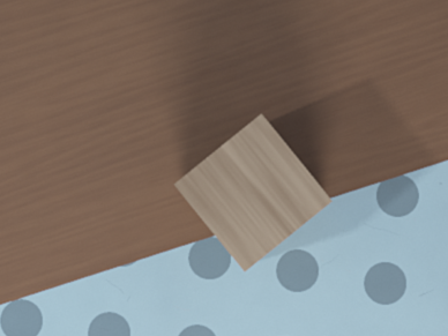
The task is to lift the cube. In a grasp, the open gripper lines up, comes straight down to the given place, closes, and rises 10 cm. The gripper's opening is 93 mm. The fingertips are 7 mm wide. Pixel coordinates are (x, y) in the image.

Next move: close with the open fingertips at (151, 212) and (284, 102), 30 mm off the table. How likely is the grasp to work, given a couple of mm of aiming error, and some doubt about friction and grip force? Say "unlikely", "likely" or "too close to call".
likely
